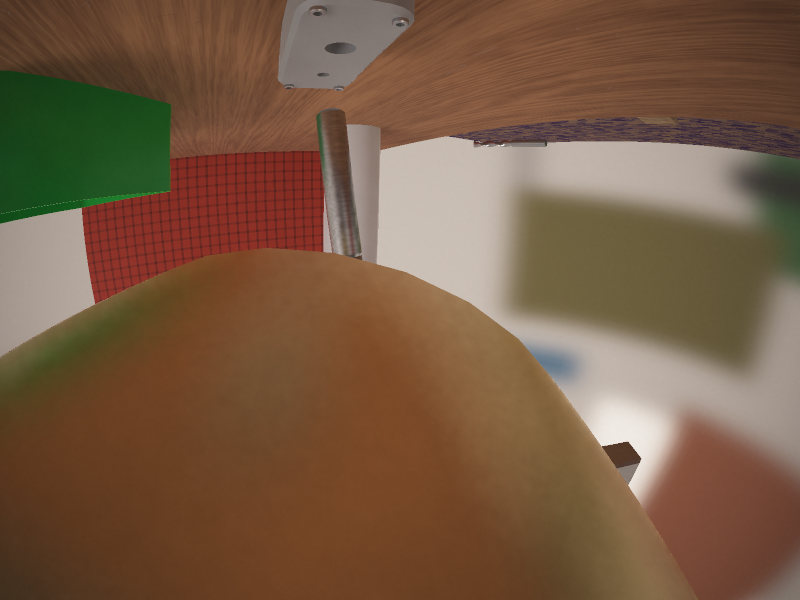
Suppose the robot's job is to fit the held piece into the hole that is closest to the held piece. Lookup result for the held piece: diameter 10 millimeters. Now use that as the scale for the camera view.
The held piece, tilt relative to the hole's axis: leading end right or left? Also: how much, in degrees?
left, 7 degrees

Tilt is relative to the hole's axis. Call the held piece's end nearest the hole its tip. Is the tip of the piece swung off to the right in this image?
No.

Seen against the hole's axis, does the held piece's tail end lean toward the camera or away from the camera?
toward

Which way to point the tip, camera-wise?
Toward the camera.

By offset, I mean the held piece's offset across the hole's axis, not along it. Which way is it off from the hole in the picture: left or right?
Left

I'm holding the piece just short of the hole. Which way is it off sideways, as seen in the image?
Left.

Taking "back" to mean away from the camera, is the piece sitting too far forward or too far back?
too far back

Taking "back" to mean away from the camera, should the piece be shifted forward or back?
forward
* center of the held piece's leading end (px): [330, 112]
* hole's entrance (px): [340, 48]
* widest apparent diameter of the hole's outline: 32 px
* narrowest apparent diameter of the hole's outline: 12 px
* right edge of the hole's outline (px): [356, 48]
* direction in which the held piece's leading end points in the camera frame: [-0.12, -0.97, -0.22]
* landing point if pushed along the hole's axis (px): [332, 54]
